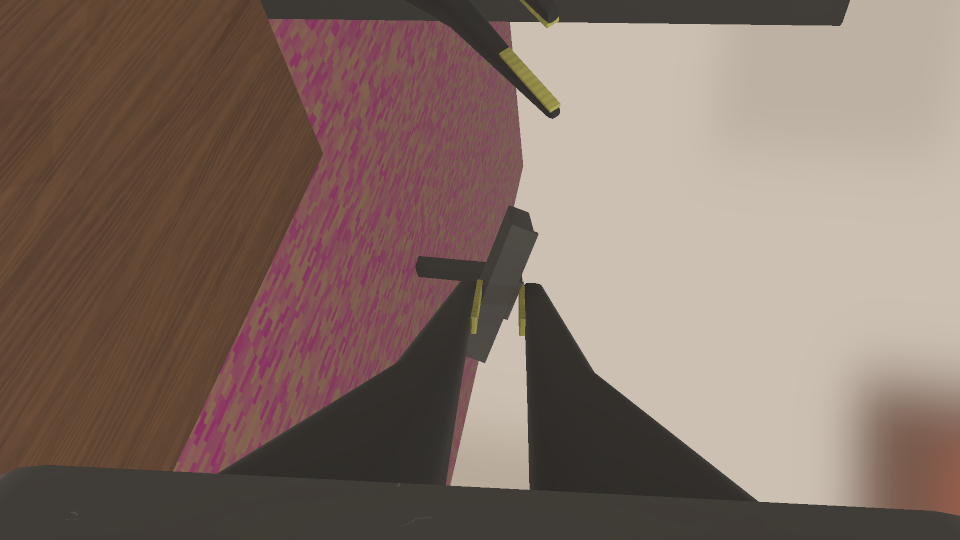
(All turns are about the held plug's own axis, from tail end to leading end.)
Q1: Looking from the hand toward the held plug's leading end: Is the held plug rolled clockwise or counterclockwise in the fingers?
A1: clockwise

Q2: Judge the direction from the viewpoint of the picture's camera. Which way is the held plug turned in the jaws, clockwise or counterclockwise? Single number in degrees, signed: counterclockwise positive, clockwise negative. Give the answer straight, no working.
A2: -19

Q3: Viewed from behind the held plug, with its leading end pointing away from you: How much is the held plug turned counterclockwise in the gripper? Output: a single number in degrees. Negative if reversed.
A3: -19
